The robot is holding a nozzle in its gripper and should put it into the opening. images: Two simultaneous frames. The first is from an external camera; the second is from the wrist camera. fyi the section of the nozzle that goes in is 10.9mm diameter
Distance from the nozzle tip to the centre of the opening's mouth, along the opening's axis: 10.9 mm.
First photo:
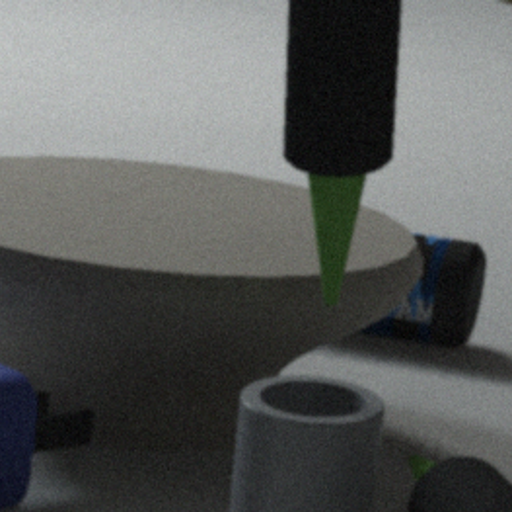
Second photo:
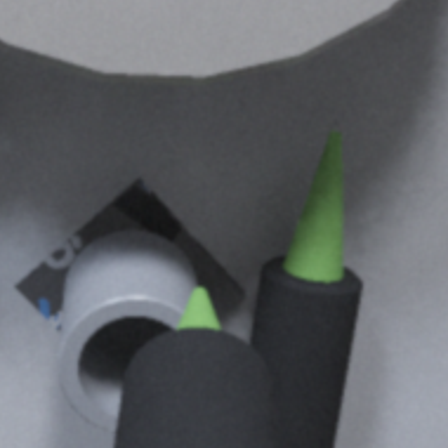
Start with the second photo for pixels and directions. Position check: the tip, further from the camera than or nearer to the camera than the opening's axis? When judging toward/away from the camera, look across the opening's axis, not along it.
Nearer
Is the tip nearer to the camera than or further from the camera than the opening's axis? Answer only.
Nearer
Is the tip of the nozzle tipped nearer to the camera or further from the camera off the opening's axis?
Nearer
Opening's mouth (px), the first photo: (312, 398)
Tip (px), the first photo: (331, 303)
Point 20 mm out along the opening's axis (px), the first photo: (325, 285)
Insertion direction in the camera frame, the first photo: [-0.03, 0.89, 0.46]
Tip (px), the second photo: (199, 294)
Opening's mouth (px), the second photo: (134, 367)
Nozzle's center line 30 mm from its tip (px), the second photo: (197, 407)
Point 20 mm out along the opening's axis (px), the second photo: (138, 433)
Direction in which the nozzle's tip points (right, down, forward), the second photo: [0.01, -0.33, 0.94]
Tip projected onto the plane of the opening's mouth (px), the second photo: (193, 266)
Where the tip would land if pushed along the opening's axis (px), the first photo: (324, 362)
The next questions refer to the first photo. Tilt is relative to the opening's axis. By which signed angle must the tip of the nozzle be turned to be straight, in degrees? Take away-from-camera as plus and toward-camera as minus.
-5°
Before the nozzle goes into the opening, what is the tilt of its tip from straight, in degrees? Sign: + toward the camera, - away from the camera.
-5°
